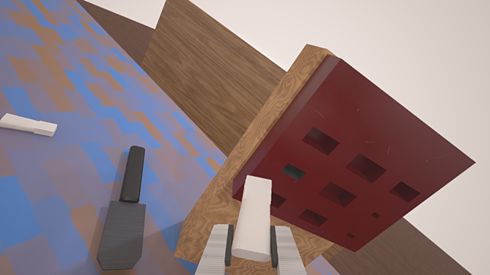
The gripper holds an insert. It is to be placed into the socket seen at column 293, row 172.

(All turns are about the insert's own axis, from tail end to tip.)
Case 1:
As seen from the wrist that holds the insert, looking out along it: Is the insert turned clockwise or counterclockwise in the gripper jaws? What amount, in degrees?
Clockwise, 9 degrees

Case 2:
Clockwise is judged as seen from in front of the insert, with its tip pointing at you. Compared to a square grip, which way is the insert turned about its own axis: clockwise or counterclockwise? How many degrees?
Counterclockwise, 9 degrees
